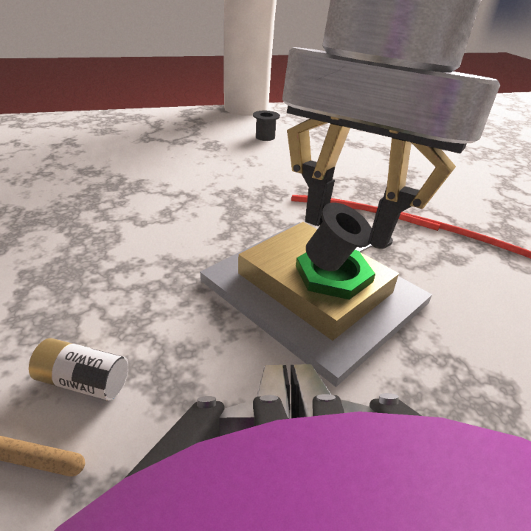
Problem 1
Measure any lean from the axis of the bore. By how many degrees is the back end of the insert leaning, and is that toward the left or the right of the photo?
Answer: 23°, toward the right.

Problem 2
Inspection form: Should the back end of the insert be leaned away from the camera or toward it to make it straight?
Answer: The back end should be leaned 4° away from the camera.

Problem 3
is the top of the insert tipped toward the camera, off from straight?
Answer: yes

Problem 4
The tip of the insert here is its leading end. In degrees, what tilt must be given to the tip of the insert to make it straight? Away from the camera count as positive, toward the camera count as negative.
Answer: -4°

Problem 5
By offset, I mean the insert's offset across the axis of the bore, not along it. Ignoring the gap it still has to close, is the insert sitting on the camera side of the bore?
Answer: Yes

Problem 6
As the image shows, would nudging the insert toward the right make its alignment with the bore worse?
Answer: No

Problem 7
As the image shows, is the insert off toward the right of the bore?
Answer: No

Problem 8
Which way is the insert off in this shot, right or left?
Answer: It's off to the left.
